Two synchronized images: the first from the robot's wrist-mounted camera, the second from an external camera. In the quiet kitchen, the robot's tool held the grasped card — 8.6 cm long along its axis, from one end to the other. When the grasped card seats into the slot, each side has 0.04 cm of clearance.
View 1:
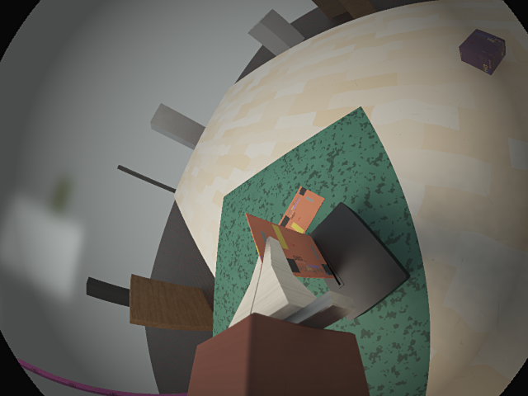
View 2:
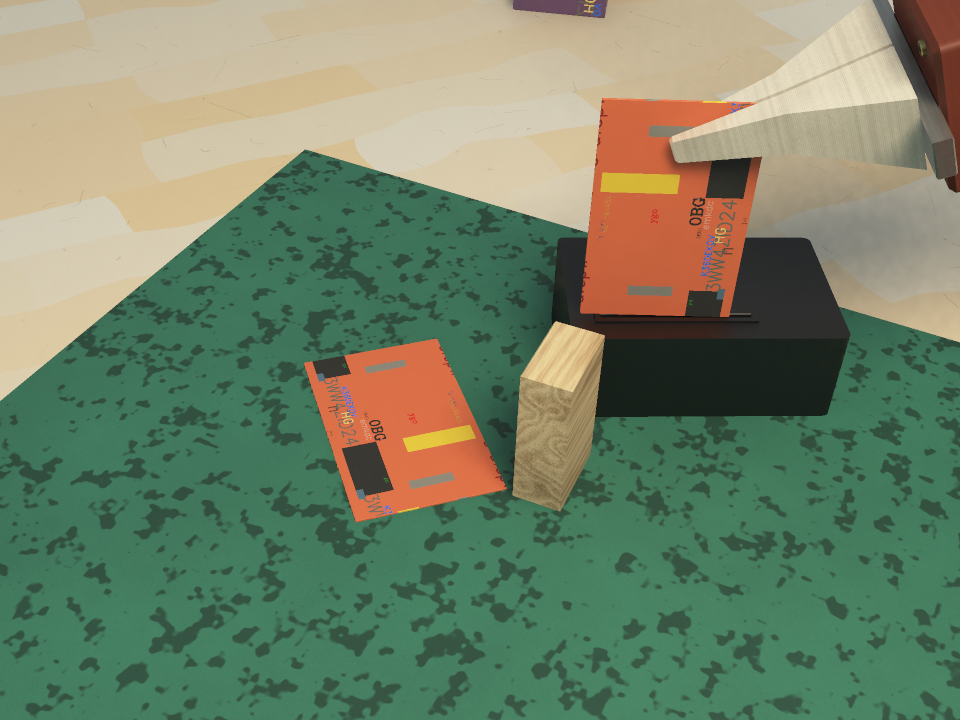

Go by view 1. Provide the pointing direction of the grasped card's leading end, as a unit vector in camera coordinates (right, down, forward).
[0.72, 0.35, 0.60]
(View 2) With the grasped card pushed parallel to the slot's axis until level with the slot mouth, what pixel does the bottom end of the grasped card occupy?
(654,315)
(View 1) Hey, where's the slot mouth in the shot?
(325,262)
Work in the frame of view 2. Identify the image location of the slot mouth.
(676,315)
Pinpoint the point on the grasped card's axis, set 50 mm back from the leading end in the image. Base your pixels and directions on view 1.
(289,248)
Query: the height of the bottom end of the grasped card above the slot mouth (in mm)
0.1 mm
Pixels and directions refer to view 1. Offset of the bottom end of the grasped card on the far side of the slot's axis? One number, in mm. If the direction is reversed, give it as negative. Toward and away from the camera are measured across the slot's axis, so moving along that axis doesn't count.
5.9
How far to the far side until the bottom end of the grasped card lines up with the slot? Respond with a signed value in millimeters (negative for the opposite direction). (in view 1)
-5.9
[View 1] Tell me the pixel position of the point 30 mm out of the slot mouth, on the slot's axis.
(308,259)
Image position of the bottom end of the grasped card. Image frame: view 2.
(654,314)
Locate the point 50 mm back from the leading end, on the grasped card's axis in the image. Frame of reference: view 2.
(672,197)
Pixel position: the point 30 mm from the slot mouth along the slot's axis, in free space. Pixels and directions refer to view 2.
(687,247)
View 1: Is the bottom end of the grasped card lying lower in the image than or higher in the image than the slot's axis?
Higher
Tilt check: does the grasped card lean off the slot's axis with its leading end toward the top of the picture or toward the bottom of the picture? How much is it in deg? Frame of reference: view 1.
0 degrees
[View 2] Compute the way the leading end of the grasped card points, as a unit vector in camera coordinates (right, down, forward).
[-0.03, 0.76, 0.65]
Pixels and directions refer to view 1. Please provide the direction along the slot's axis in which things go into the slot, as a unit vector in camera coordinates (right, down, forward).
[0.72, 0.35, 0.60]
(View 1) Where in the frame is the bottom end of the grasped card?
(321,256)
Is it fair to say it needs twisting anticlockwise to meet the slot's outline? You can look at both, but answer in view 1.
Yes
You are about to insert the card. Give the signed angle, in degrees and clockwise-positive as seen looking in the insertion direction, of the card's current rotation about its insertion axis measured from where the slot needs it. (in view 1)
+3°
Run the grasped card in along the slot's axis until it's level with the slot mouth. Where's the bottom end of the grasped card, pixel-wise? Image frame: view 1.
(321,256)
